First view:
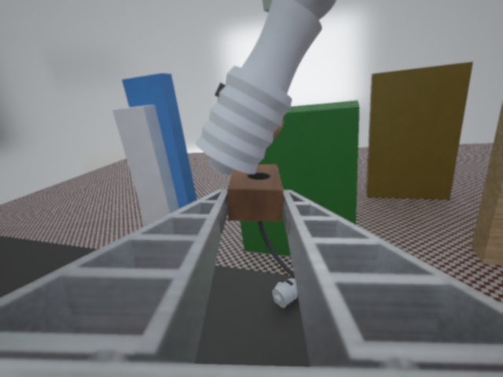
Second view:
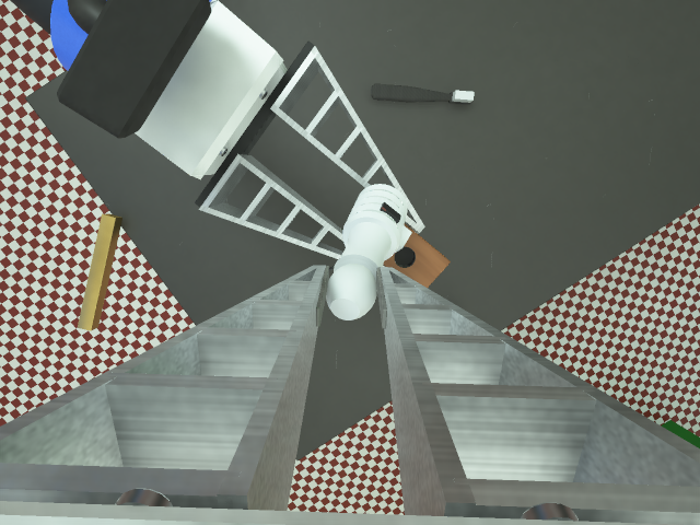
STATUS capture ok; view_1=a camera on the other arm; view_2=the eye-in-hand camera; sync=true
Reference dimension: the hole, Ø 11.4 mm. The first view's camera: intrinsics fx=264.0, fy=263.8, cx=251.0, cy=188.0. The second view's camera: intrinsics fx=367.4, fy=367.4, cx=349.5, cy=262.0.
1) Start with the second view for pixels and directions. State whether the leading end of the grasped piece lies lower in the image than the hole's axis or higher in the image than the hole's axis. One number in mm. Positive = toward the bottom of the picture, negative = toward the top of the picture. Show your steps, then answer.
Tip at (383, 203), hole at (404, 257)
Gap along the axis ≈ 12.8 mm
Pushed straight in, it lands at (381, 201)
Its miss has a component of 56.0 px toward the top of the picture
Scale that way ≈ 1.8 px/mm
Offset = 56.0 / 1.8 = 31.1 mm
So: -31.1

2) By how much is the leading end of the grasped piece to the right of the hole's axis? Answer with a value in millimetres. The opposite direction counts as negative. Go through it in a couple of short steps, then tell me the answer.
Tip at (383, 203), hole at (404, 257)
Gap along the axis ≈ 12.8 mm
Pushed straight in, it lands at (381, 201)
Its miss has a component of 24.8 px to the left
Scale that way ≈ 1.82 px/mm
Offset = 24.8 / 1.82 = 13.6 mm
So: -13.6

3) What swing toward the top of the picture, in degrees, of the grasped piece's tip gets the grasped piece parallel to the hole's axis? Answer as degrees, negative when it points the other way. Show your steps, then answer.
Tip at (383, 203)
50 mm back along its center line: (362, 260)
If it were straight, that would be at (393, 212)
The difference has a component of 51.2 px toward the bottom of the picture
At about 2.54 px/mm, that's 51.2 / 2.54 = 20.2 mm
Its tail end leans asin(20.2 / 50) = 24° that way, so its tip points toward the top of the picture
So: -24

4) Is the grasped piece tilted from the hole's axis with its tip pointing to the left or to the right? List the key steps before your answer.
Tip at (383, 203)
50 mm back along its center line: (362, 260)
If it were straight, that would be at (393, 212)
The difference has a component of 28.9 px to the left
At about 2.57 px/mm, that's 28.9 / 2.57 = 11.2 mm
Its tail end leans asin(11.2 / 50) = 13° that way, so its tip points to the right
So: Right
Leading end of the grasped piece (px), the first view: (220, 168)
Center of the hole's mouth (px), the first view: (258, 175)
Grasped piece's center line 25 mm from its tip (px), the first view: (249, 109)
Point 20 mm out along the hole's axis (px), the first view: (259, 137)
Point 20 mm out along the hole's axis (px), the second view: (410, 265)
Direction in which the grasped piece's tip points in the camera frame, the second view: [0.24, -0.59, 0.77]
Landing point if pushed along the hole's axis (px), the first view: (221, 198)

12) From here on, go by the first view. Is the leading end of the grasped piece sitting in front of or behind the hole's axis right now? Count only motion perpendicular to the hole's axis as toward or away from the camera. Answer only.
In front
